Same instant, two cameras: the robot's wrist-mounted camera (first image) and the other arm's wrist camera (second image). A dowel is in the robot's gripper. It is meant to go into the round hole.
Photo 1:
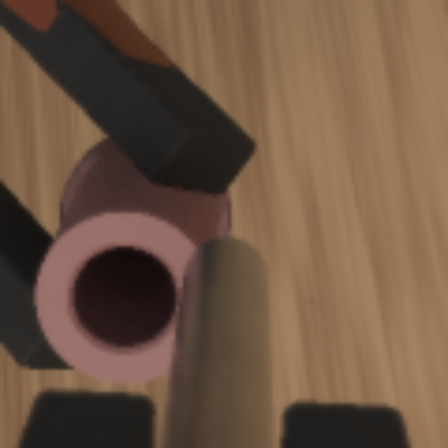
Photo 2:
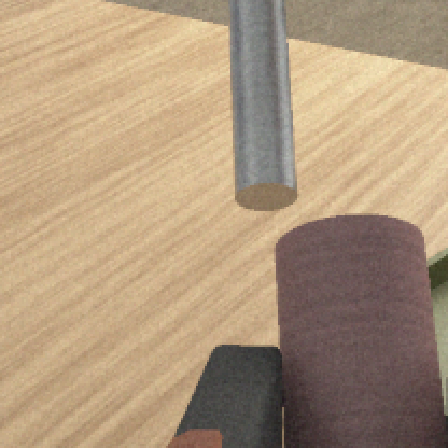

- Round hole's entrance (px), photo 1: x=124, y=298
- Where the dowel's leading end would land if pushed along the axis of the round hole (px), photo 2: x=270, y=271
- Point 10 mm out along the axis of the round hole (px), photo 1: x=117, y=325
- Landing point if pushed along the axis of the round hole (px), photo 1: x=227, y=251
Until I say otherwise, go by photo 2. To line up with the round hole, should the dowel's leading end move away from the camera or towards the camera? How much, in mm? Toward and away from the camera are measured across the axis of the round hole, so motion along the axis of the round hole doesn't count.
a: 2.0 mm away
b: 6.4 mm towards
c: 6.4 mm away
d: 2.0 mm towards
b
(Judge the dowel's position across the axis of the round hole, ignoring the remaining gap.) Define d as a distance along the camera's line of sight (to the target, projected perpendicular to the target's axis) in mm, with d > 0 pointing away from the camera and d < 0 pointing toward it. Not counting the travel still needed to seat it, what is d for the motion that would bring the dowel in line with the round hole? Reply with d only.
-6.4
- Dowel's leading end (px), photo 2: x=266, y=197
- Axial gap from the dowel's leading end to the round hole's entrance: 11.1 mm
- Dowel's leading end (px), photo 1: x=226, y=278
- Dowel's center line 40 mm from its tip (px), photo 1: x=219, y=409
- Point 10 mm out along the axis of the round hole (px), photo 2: x=343, y=177
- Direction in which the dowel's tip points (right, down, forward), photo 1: [-0.02, -0.18, 0.98]
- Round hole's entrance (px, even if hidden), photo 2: x=349, y=246
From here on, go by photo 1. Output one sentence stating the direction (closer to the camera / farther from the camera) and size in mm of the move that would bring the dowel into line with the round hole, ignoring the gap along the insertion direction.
Move it 7.0 mm farther from the camera.
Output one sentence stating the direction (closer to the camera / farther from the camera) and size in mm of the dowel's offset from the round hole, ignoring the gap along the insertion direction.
The dowel is 7.0 mm closer to the camera.
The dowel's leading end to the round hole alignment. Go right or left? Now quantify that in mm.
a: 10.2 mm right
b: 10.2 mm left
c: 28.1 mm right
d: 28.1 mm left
b
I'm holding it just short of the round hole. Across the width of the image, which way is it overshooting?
To the right.
